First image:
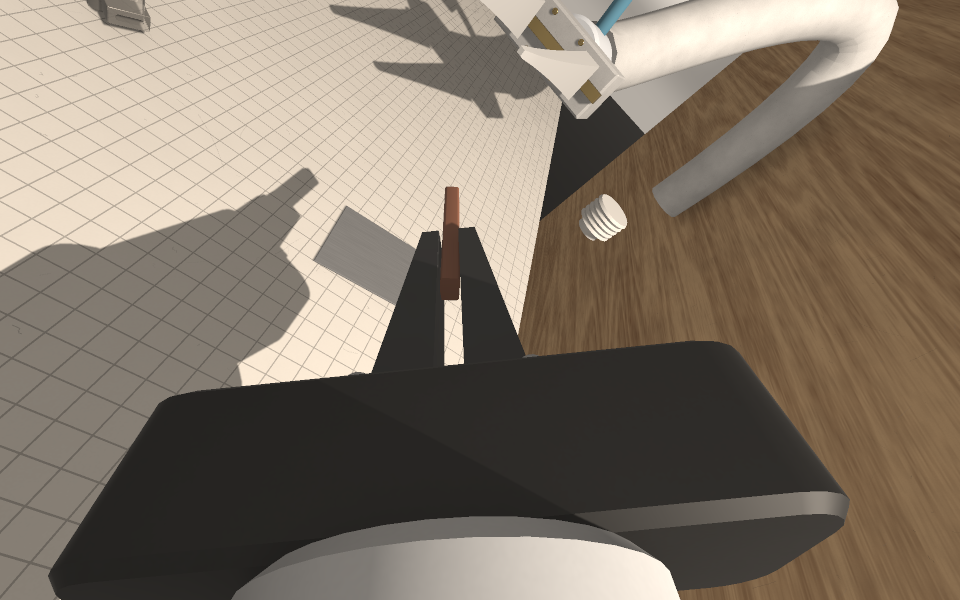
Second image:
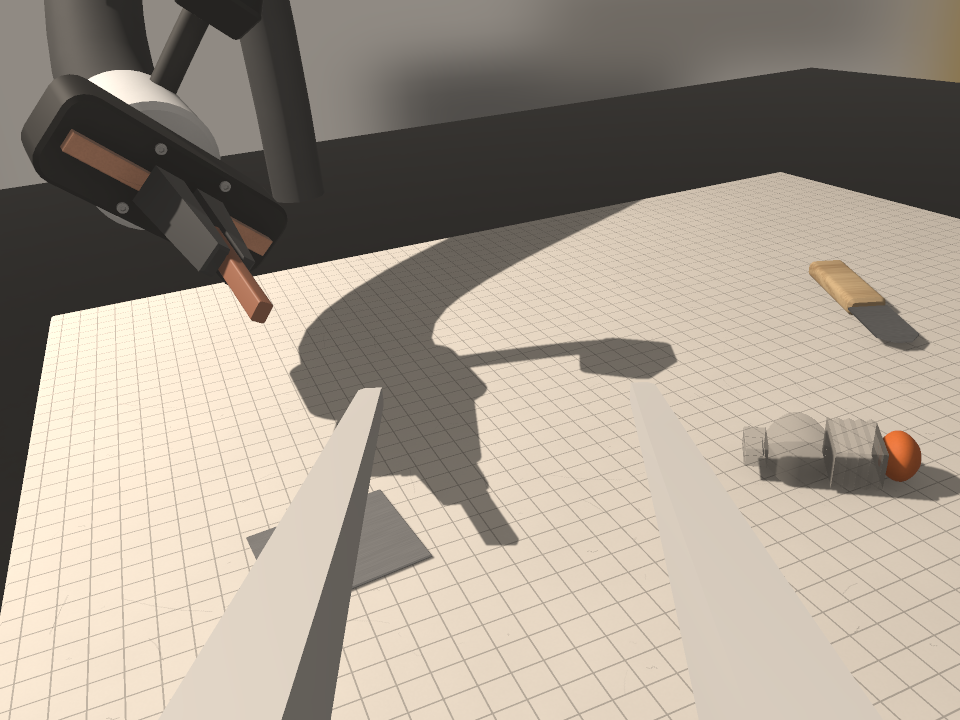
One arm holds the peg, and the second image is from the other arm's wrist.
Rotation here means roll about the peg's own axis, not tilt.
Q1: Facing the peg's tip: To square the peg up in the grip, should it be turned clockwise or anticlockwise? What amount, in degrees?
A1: 10 degrees clockwise
